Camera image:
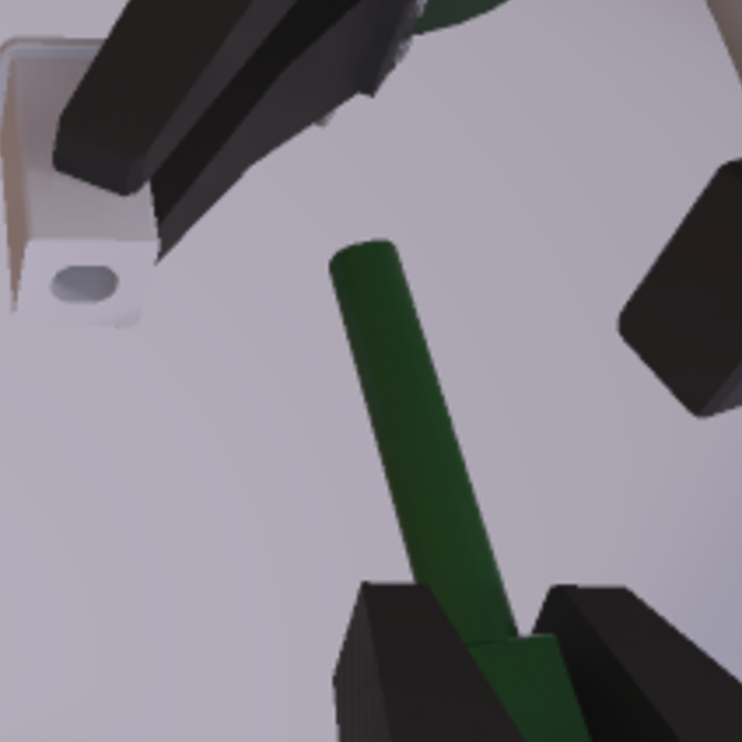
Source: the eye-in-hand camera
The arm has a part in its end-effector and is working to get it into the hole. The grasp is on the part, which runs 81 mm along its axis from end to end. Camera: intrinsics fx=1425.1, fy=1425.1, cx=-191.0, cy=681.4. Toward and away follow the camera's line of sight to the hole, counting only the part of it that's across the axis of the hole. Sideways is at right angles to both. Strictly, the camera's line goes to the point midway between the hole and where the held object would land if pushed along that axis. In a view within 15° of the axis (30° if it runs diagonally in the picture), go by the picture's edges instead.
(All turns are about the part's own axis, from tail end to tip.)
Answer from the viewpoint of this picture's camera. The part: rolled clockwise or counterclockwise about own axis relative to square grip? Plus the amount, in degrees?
Counterclockwise, 17.2°

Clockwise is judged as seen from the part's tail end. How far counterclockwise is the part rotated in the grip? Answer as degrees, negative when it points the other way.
17.2
